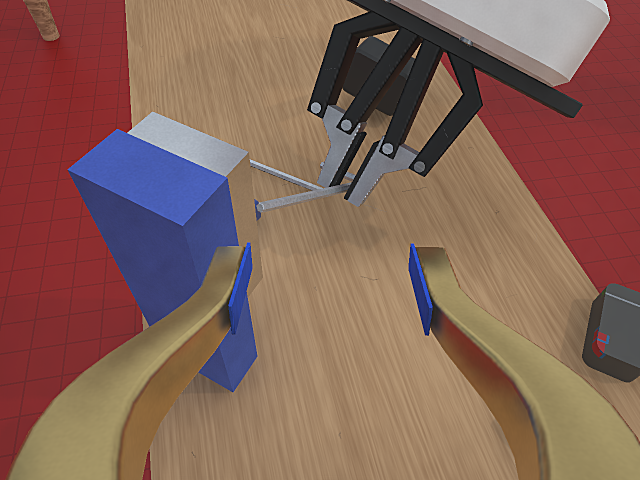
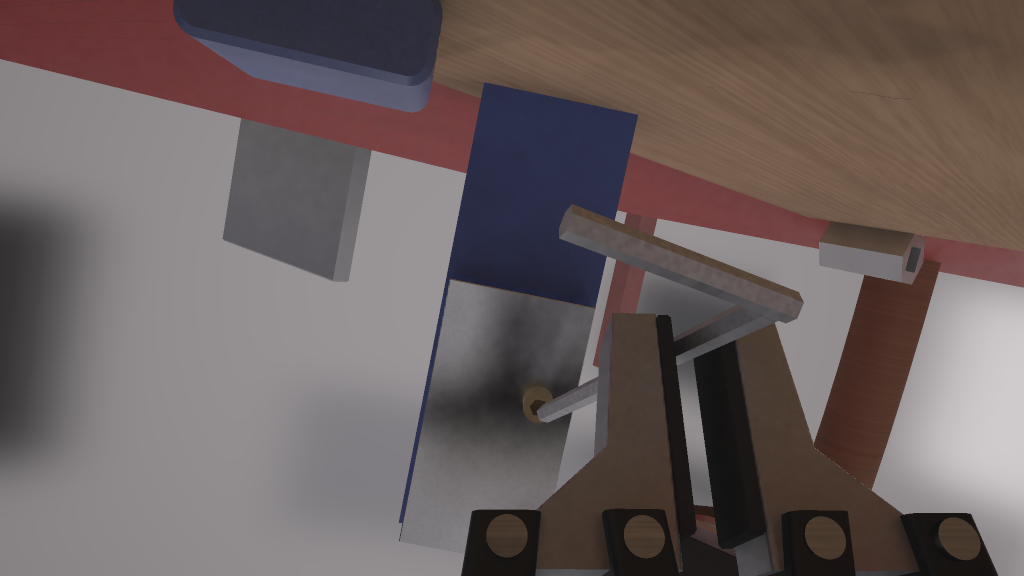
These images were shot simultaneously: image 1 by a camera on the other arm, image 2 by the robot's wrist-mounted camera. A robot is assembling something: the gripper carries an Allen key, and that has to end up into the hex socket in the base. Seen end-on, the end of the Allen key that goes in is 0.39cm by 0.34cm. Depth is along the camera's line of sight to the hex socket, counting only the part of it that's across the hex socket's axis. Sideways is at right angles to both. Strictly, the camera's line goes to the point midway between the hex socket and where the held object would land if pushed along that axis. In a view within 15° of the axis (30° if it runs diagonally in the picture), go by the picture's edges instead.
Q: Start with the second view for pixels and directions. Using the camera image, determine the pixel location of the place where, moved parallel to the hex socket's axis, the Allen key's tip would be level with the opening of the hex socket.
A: x=542, y=404
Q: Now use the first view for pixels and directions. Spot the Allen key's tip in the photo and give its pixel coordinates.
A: x=259, y=207
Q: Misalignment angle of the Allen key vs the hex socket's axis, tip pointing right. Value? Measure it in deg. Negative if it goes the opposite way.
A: -24
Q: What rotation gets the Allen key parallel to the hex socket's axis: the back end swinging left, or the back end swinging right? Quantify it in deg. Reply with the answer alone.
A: left, 24°
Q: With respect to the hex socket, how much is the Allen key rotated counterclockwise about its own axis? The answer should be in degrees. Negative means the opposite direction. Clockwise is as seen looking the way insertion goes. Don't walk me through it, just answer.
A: -7
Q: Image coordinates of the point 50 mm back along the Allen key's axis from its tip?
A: x=335, y=190
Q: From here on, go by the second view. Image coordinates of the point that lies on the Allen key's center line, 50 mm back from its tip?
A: x=661, y=357
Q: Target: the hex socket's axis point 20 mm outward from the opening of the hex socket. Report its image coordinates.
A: x=543, y=438
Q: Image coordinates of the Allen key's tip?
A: x=544, y=414
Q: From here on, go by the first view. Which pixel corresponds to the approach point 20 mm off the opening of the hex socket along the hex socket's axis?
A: x=276, y=182
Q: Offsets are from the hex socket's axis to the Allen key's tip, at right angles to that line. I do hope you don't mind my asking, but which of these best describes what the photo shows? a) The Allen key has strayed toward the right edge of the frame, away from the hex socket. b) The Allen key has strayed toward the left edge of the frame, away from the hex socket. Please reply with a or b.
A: a
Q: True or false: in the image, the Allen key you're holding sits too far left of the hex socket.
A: False
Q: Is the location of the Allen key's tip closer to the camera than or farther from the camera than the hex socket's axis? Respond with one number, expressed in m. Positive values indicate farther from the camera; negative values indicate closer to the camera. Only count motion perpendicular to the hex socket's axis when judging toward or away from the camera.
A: 0.0005
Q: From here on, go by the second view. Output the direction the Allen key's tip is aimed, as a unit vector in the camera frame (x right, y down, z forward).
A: [-0.31, 0.33, 0.89]
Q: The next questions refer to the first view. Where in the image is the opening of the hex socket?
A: x=247, y=218
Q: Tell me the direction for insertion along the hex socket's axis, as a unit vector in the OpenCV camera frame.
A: [-0.48, 0.69, -0.54]
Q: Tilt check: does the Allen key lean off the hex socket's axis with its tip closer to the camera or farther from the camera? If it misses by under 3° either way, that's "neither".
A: closer
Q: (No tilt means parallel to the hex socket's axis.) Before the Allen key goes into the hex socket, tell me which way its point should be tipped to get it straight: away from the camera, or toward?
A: Away
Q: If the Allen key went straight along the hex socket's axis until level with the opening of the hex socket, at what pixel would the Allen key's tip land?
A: x=249, y=220
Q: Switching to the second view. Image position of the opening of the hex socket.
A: x=538, y=407
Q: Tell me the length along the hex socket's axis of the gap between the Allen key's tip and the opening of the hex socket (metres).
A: 0.0070 m
